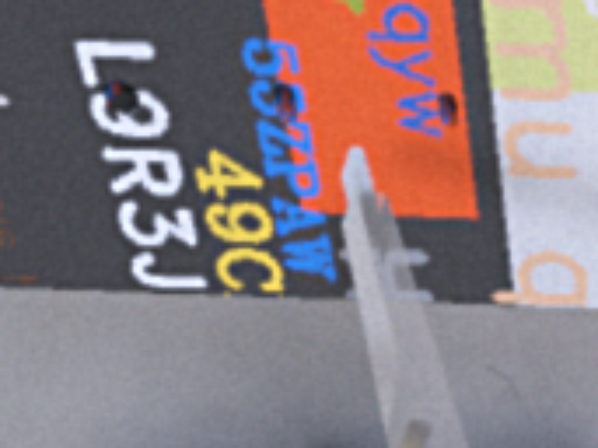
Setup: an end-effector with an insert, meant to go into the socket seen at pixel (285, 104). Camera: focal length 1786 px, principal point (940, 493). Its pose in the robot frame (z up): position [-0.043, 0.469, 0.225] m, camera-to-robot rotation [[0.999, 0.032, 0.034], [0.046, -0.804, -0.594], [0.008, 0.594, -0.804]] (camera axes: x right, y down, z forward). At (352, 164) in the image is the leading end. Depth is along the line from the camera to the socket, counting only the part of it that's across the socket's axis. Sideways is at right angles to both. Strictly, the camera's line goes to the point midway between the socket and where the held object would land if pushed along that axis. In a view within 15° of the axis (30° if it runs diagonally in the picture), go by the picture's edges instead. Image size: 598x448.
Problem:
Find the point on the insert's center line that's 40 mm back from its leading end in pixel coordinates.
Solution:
(407, 374)
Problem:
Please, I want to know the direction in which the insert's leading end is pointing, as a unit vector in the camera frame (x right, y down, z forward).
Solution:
[-0.36, -0.58, 0.73]
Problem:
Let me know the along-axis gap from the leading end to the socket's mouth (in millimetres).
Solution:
5 mm
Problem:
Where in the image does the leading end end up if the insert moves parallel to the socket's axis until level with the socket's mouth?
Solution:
(365, 141)
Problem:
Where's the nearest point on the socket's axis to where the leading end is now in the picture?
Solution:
(270, 126)
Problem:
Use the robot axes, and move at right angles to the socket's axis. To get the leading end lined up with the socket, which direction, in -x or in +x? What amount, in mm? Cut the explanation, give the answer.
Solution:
-x, 8 mm
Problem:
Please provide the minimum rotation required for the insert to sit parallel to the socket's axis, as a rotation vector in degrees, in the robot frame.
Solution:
[-1, -21, 0]
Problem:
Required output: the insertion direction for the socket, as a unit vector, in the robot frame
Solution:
[0.00, 0.00, -1.00]
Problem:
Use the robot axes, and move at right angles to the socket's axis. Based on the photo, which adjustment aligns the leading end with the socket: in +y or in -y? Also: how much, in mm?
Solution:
+y, 4 mm
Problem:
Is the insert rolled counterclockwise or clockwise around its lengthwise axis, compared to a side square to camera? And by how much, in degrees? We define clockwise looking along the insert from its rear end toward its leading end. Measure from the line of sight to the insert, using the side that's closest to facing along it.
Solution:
Clockwise, 28.7 deg
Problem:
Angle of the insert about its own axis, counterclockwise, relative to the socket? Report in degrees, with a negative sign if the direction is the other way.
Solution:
-24.1
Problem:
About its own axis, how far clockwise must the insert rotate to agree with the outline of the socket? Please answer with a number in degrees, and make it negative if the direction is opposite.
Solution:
-24.1
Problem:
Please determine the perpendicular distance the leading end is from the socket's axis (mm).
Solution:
9 mm
